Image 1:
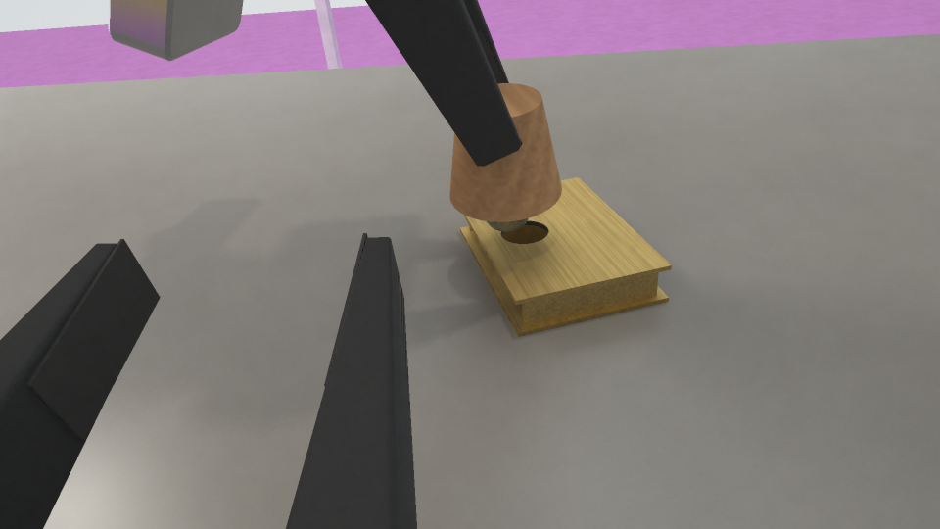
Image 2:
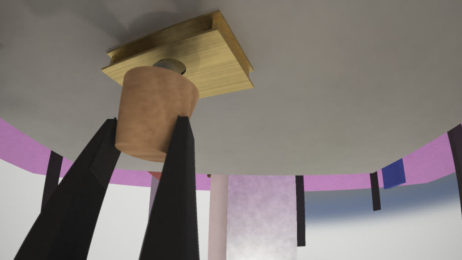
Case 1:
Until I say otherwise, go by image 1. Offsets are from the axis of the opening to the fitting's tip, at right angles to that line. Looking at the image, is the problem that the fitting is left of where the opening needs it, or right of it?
It's left of it.

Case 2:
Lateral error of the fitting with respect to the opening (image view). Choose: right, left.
Left

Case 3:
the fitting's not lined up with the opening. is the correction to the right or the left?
to the right

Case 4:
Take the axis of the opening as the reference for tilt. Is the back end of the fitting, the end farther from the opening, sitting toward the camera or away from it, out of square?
Toward the camera
